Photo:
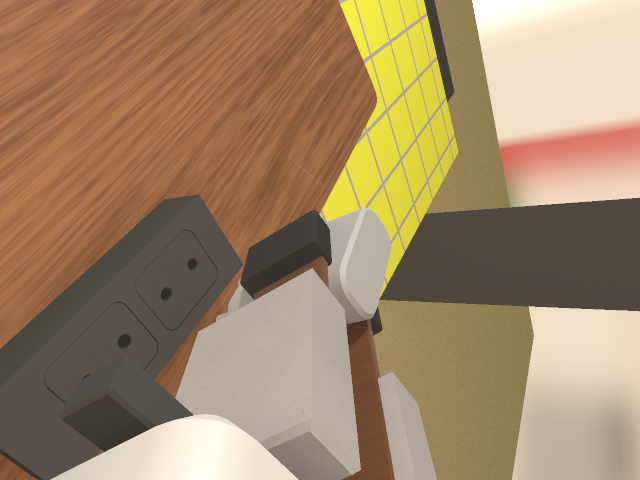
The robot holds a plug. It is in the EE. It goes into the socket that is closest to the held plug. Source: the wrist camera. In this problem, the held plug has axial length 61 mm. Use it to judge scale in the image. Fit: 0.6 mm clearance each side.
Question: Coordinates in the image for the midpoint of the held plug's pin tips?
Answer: (231, 302)
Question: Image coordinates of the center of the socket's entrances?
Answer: (180, 279)
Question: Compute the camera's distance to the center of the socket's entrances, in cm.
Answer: 20.9 cm
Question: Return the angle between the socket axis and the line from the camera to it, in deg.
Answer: 38
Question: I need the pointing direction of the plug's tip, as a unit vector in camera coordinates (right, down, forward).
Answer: [-0.79, 0.30, 0.54]
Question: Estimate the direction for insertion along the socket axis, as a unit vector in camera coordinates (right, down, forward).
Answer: [-0.82, 0.05, 0.57]
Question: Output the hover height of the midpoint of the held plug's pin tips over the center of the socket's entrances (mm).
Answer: 41.4
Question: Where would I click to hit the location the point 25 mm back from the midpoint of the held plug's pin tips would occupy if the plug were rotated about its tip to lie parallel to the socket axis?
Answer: (283, 305)
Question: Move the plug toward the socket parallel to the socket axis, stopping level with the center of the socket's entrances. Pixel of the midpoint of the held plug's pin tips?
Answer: (162, 298)
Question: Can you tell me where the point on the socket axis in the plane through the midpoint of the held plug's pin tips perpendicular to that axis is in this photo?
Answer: (248, 280)
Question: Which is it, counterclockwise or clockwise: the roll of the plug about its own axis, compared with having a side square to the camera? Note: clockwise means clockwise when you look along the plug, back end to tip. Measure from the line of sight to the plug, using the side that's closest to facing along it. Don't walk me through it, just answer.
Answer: counterclockwise
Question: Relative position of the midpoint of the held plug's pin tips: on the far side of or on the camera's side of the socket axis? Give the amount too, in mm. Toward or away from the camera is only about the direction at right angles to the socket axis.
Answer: 8.7 mm to the camera's side
